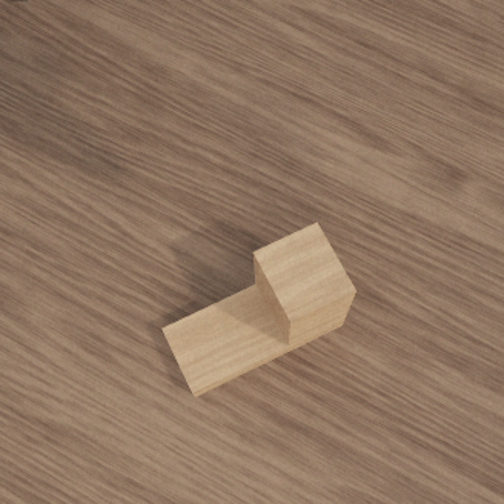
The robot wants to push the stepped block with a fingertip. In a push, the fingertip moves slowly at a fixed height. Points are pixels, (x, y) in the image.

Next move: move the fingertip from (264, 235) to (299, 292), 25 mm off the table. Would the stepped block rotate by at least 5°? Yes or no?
Yes
